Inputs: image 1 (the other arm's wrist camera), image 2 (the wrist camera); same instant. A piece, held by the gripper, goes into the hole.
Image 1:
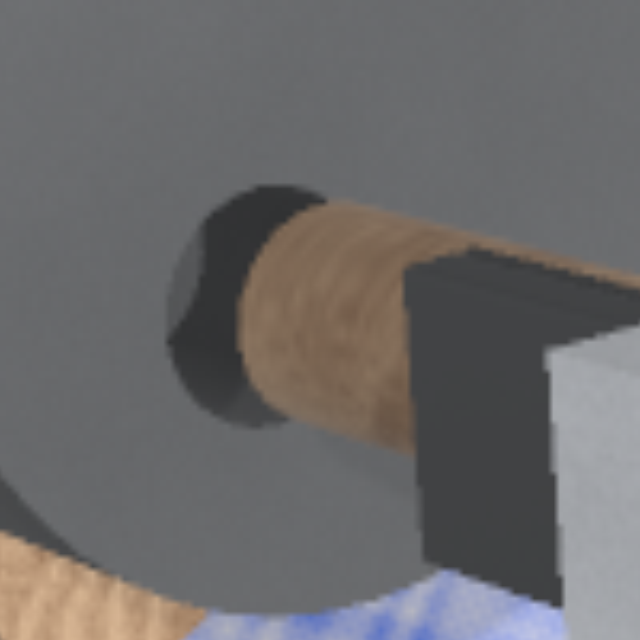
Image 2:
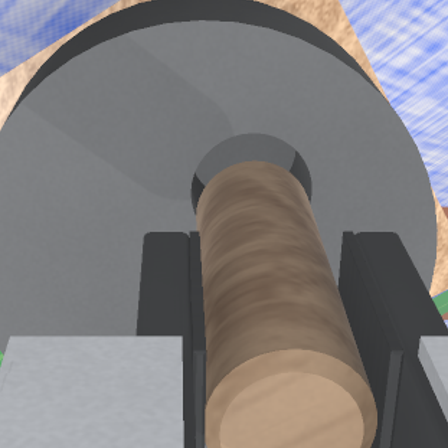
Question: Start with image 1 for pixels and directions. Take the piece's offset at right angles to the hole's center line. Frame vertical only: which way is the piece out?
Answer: Toward the top
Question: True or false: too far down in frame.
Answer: False
